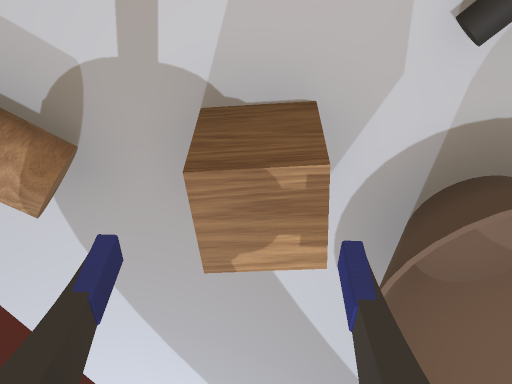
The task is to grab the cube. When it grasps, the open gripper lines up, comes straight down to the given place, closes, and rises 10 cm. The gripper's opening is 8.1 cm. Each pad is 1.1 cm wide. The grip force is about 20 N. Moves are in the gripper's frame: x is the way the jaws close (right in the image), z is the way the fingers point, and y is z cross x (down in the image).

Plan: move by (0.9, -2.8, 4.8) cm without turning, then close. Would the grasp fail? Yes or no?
Yes
